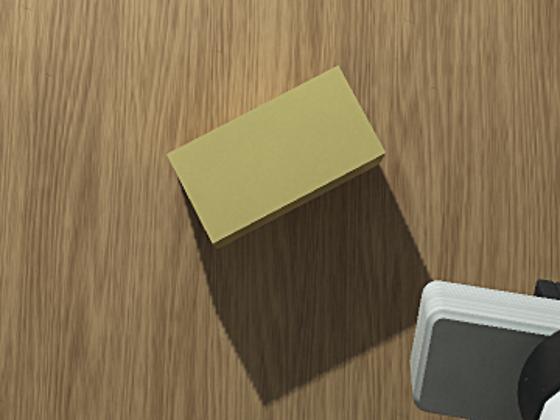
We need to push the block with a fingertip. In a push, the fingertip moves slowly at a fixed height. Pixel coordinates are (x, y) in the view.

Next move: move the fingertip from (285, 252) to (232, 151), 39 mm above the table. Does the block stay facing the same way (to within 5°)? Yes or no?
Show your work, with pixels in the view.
In the view, it goes mostly up.
The center of mass is at (276, 159). Projected to the push's height, it's at (276, 154).
The push's line passes left of the center of mass.
Pushing up, left of the center of mass, turns it clockwise.
Answer: No
